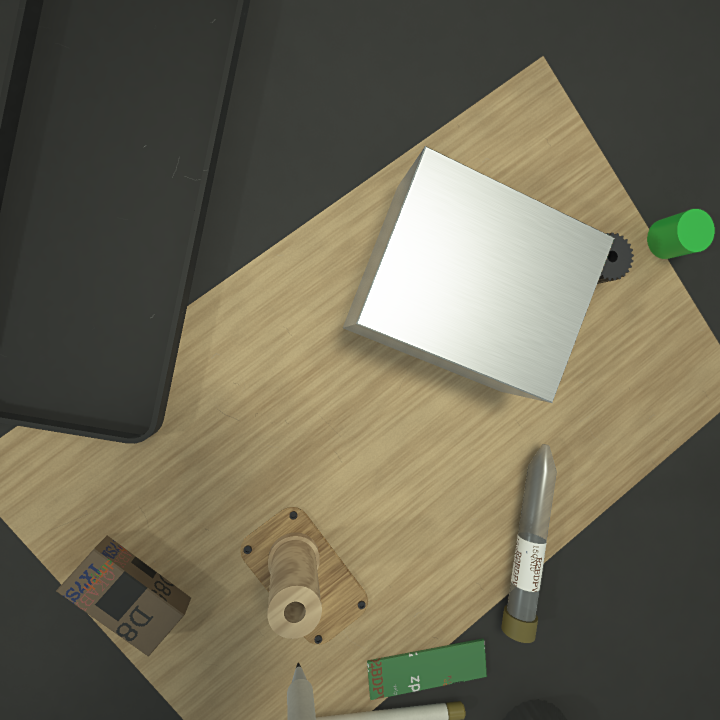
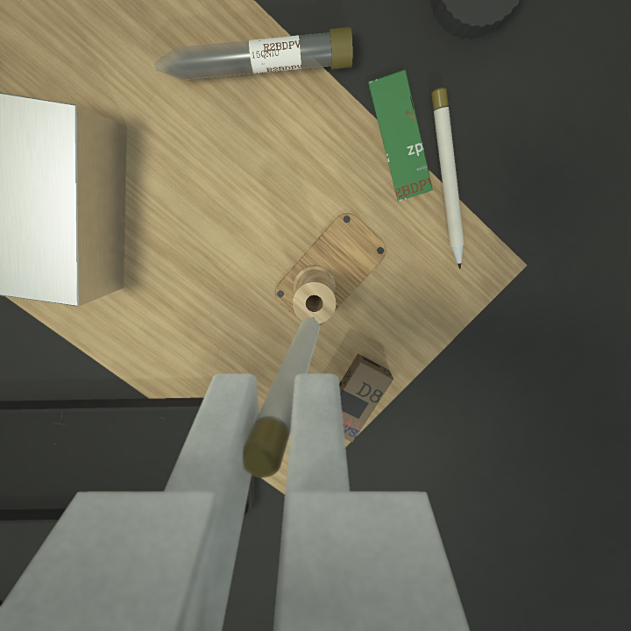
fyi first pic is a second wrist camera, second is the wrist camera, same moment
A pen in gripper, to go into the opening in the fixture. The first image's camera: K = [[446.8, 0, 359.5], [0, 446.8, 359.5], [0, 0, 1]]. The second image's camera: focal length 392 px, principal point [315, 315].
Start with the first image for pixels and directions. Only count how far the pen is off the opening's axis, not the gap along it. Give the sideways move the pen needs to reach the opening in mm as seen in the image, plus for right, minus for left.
-0.9 mm
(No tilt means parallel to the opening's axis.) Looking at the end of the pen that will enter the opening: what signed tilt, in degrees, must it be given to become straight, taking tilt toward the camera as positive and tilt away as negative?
5°
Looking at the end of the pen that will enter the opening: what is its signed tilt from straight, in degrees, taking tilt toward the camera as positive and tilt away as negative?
-5°
